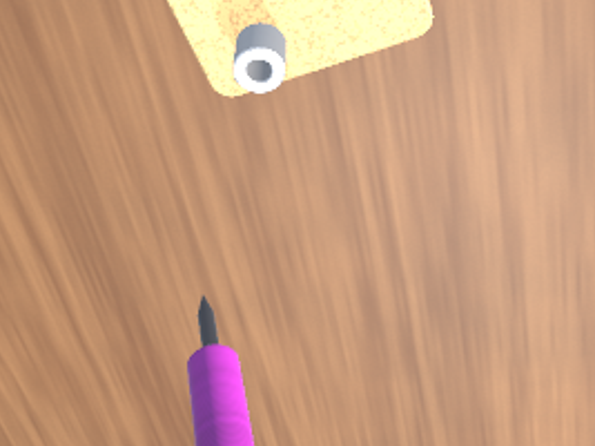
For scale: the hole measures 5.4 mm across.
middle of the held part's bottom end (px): (203, 296)
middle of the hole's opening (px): (258, 71)
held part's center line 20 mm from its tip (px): (215, 378)
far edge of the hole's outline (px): (257, 82)
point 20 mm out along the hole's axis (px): (254, 126)
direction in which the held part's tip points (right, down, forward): [-0.14, -0.47, 0.87]
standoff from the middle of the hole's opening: 30 mm
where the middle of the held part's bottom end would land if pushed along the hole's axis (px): (216, 196)
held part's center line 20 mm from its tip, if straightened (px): (191, 381)
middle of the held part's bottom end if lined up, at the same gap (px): (251, 160)
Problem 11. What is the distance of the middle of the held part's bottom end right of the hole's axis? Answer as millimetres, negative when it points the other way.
-6
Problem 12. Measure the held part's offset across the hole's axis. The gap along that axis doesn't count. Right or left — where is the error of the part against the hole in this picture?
Left
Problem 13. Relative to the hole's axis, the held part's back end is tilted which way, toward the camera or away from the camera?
toward
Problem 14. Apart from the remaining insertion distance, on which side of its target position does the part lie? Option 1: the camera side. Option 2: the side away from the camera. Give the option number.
2
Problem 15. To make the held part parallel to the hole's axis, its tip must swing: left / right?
right
